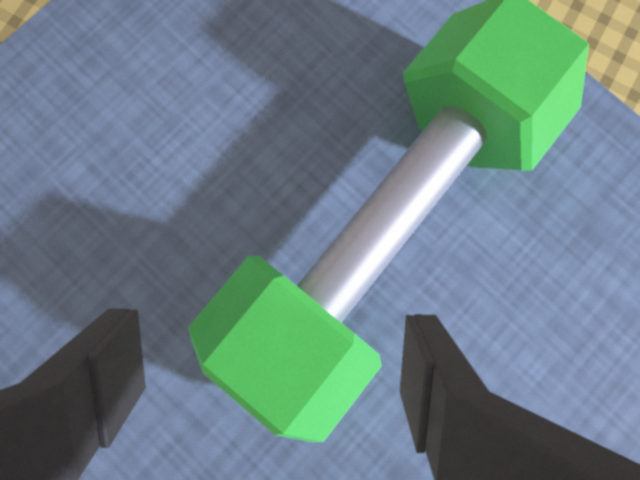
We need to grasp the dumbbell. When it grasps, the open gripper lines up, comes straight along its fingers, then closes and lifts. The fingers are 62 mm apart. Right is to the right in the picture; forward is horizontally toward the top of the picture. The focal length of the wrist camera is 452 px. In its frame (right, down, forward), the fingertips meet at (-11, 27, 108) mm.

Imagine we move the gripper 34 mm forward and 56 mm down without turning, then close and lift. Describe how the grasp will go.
A finger catches its edge, and pushes it aside.
